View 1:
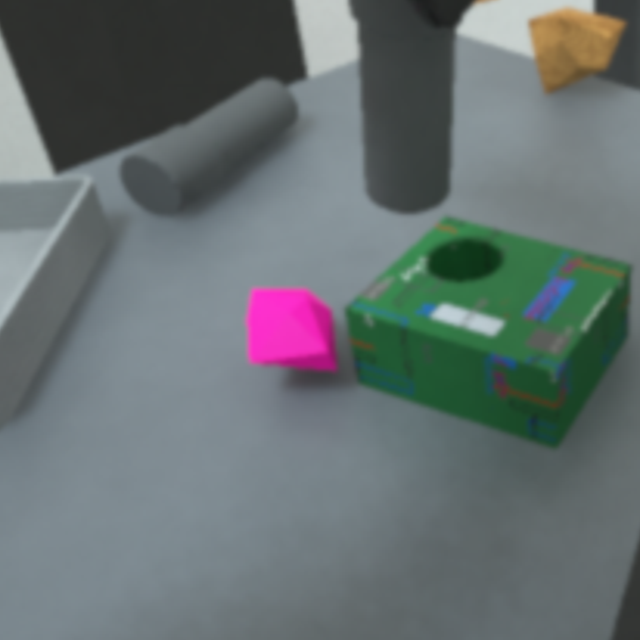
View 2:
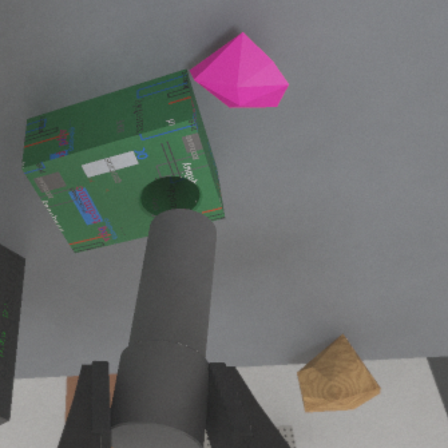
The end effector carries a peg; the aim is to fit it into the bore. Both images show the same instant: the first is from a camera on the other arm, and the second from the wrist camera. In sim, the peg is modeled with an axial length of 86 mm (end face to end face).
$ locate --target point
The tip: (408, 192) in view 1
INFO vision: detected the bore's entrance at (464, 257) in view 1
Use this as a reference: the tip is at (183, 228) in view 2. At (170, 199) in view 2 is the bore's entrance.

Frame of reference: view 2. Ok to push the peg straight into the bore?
No. Tilt the peg's tail end 10 degrees right, pivoting on its tip. Move the peg 4.0 mm left and 17.1 mm to the far side. Then guide it straight in.

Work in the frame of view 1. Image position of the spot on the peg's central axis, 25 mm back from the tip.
(407, 122)

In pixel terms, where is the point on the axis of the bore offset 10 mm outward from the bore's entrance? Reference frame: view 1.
(462, 232)

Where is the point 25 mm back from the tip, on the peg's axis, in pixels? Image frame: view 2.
(176, 280)

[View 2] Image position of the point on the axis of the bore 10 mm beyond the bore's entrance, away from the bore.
(171, 216)

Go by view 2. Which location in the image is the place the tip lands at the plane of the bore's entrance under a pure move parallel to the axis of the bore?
(177, 168)

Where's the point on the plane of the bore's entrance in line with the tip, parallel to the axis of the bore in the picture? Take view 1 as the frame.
(418, 278)
